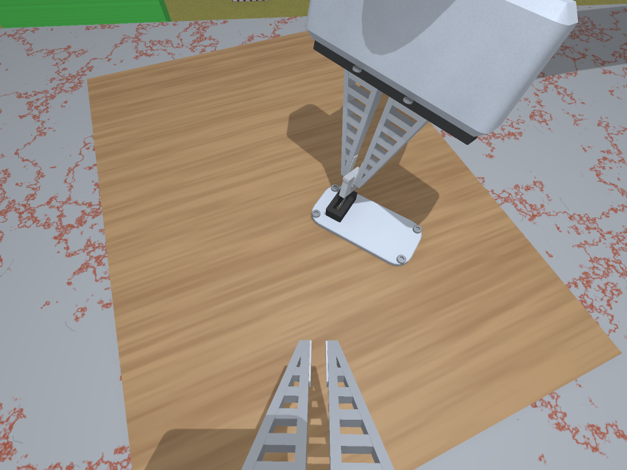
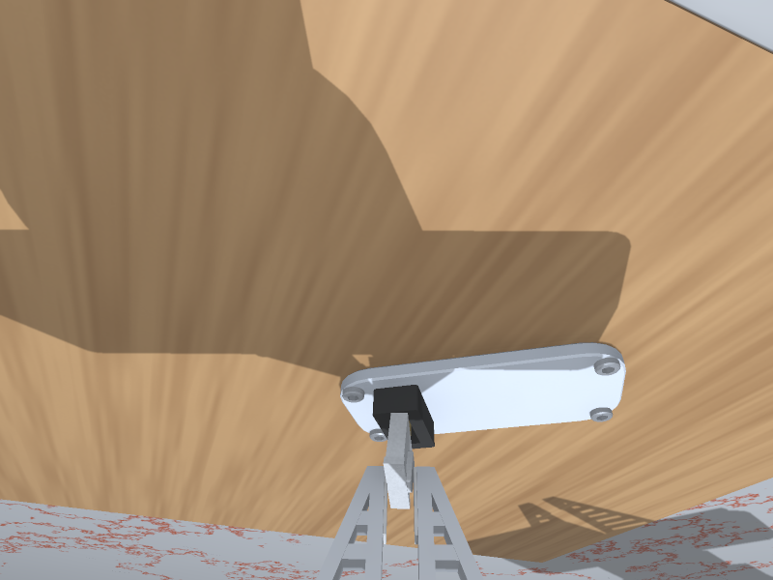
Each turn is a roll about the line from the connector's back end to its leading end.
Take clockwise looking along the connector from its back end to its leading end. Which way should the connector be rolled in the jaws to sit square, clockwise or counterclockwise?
Clockwise
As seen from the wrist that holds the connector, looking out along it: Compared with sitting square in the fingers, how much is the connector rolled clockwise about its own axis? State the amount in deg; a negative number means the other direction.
-5
